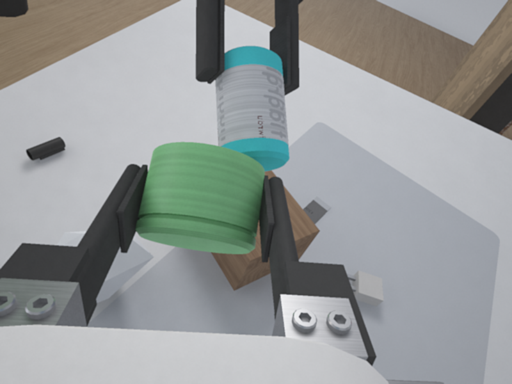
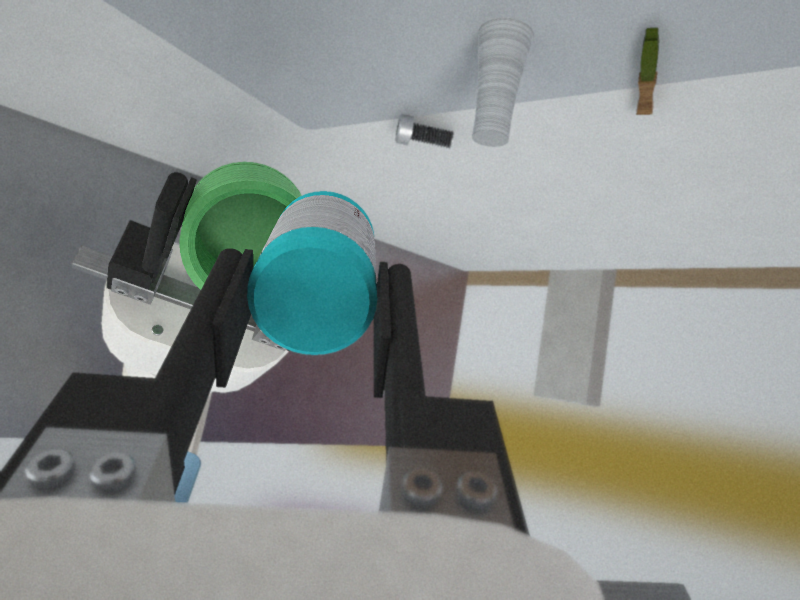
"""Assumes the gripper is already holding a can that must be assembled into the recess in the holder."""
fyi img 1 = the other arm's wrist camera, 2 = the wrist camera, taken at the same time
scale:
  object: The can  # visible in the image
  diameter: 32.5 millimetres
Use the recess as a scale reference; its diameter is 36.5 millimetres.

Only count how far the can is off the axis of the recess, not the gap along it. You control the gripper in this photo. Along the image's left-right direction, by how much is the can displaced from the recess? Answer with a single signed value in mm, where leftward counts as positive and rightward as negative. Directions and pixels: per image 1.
-19.3 mm
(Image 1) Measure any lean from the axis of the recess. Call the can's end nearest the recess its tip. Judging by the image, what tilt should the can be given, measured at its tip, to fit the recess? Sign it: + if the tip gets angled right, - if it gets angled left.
-12°
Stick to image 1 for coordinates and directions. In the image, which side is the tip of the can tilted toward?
Right
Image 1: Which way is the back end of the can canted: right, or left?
It's canted left.
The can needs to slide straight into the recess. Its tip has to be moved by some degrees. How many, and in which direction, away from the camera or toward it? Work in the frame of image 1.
5 degrees, toward the camera.
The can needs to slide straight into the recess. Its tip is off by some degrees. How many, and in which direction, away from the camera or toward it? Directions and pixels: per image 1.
5 degrees, away from the camera.
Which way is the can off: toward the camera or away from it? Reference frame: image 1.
Away from the camera, 15.1 mm.
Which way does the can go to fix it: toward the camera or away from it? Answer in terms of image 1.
Toward the camera, 15.1 mm.
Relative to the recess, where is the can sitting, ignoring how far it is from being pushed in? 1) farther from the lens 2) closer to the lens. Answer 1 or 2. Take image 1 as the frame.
1
